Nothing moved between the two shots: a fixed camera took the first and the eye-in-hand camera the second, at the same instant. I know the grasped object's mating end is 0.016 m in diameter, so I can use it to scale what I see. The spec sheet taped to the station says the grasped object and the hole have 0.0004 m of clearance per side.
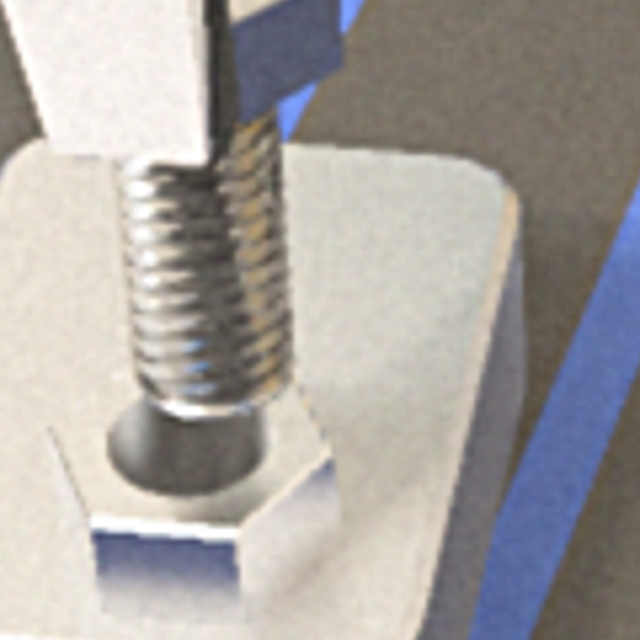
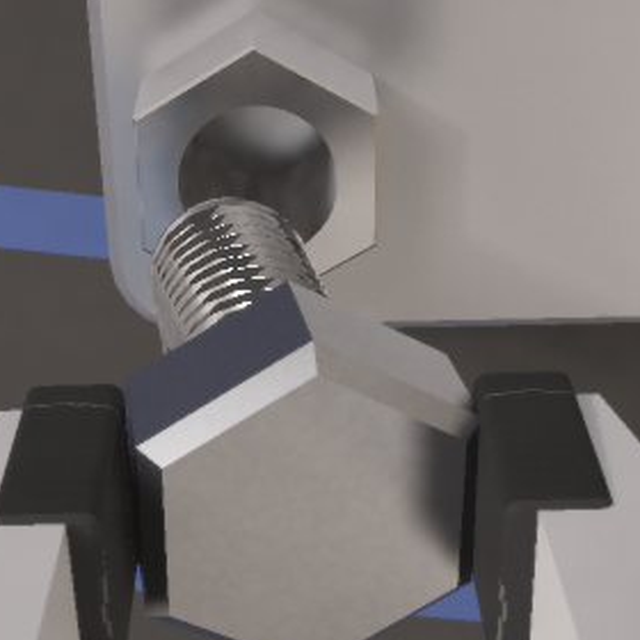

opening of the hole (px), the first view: (190,439)
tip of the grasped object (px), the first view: (214,376)
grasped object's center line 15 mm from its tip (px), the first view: (205,247)
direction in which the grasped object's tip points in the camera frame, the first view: [-0.04, 0.83, 0.55]
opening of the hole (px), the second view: (257,184)
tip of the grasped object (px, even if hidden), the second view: (227,269)
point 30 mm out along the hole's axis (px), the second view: (254,306)
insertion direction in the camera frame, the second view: [-0.01, -0.51, 0.86]
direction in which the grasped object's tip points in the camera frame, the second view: [-0.17, -0.50, 0.85]
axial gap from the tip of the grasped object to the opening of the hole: 12 mm
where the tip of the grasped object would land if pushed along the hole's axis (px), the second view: (230,223)
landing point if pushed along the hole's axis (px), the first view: (226,463)

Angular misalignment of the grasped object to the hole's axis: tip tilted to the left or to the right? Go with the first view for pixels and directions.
left

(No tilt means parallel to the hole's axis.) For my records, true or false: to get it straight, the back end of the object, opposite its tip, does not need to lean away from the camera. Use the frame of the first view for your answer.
True

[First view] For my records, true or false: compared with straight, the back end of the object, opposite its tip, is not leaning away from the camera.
False

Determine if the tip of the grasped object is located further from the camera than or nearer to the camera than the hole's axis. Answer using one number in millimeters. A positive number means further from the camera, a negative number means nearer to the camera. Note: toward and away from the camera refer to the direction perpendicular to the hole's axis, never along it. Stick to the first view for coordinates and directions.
-4

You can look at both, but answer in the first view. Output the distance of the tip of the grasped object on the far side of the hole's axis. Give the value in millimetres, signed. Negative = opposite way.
-4

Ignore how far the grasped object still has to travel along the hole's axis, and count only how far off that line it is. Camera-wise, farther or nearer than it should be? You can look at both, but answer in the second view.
Farther

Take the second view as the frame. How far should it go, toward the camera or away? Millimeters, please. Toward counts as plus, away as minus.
+5 mm
